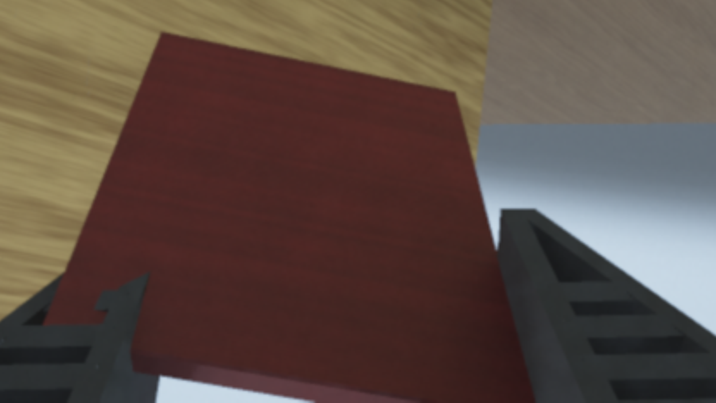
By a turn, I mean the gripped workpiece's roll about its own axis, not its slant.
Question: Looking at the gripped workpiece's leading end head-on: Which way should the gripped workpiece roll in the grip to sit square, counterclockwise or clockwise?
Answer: Clockwise
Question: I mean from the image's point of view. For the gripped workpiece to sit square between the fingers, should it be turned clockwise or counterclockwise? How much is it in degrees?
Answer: Counterclockwise, 14.2°
